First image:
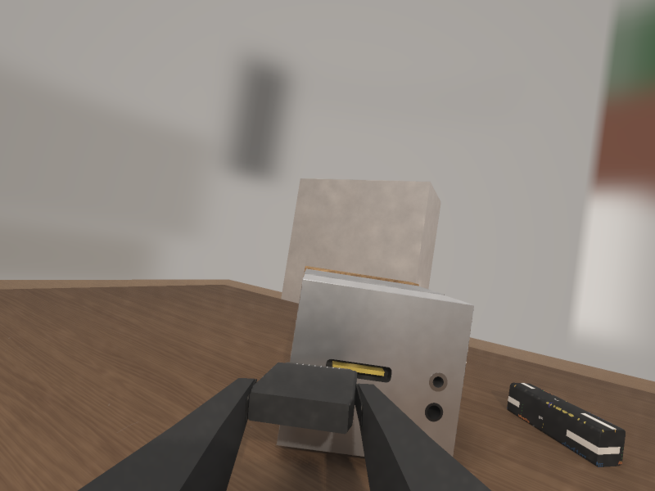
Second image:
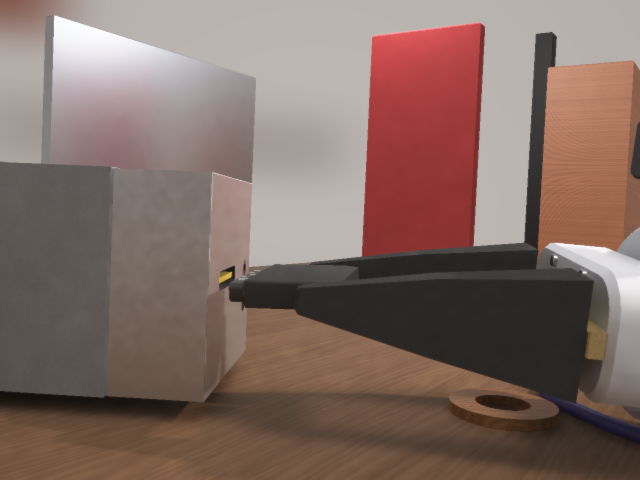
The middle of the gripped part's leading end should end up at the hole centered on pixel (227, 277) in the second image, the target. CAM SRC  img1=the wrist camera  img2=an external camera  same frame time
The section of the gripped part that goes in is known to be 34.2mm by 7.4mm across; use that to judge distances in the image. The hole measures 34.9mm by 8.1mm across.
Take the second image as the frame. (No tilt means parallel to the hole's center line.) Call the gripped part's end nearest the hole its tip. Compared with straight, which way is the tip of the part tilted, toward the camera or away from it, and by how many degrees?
Away from the camera, 11.1°
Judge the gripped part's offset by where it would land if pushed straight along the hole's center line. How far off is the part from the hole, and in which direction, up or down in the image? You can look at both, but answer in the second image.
2.3 mm down
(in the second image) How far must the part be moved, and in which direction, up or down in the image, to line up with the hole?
2.3 mm up
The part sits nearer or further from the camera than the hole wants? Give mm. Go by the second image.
Nearer, 21.5 mm.
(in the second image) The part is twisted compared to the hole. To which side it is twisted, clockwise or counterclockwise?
Counterclockwise
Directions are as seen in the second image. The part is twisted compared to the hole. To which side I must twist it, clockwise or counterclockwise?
Clockwise
